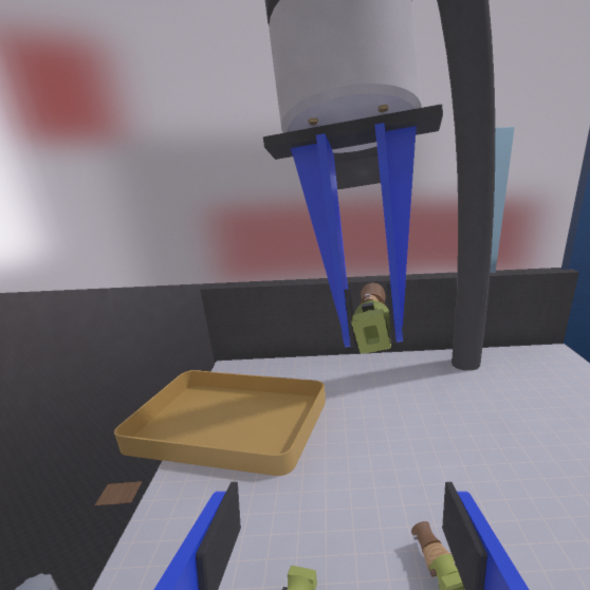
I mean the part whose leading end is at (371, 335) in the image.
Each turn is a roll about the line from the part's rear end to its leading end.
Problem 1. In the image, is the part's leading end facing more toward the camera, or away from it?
toward

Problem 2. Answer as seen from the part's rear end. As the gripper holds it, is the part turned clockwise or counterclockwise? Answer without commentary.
clockwise
